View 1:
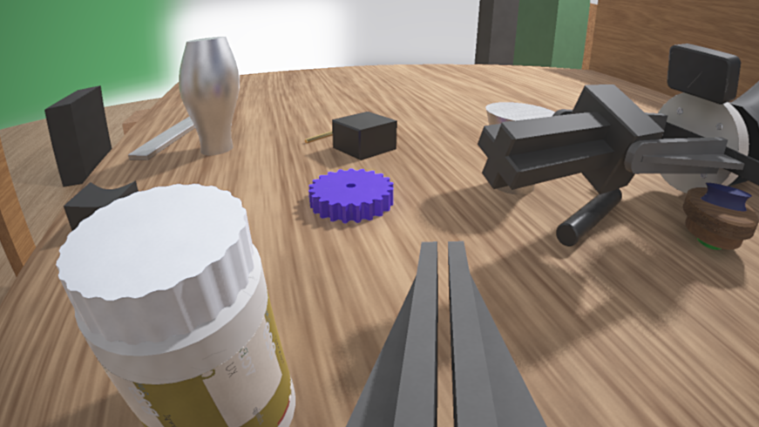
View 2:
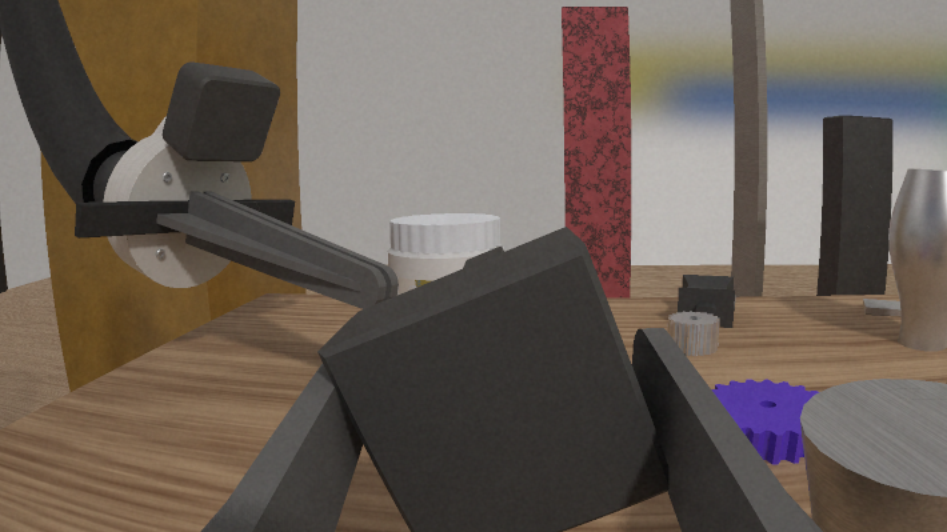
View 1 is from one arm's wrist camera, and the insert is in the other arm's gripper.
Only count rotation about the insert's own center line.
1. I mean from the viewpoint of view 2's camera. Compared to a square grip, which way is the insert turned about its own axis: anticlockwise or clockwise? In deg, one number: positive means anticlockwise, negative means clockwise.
21
